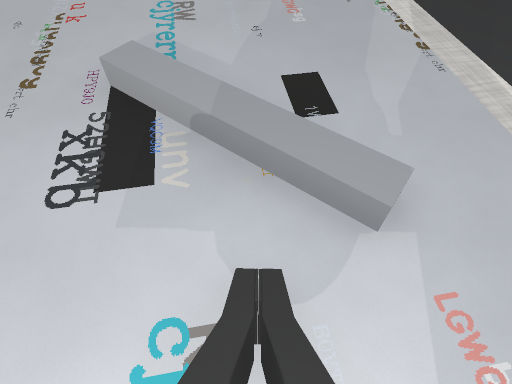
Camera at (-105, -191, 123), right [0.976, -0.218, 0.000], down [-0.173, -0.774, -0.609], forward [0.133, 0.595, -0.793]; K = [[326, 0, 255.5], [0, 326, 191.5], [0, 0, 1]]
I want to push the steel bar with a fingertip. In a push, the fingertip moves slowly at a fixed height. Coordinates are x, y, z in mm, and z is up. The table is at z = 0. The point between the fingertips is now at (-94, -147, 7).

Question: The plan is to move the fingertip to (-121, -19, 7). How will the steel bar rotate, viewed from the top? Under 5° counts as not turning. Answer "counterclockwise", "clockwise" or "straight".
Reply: clockwise

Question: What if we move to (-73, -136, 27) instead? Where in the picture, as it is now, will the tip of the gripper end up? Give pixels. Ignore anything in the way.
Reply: (311, 223)
